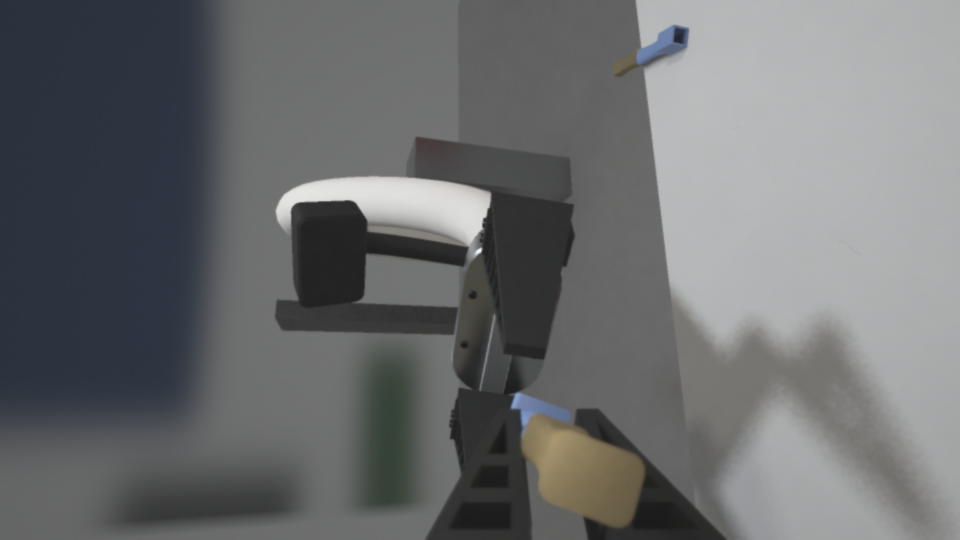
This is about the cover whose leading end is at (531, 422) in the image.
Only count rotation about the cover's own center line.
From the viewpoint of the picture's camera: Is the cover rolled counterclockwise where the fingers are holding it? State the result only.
no
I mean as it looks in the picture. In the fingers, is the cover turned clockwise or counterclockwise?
clockwise
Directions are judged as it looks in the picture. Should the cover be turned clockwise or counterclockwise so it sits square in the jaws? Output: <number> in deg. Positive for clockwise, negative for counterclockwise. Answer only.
-20
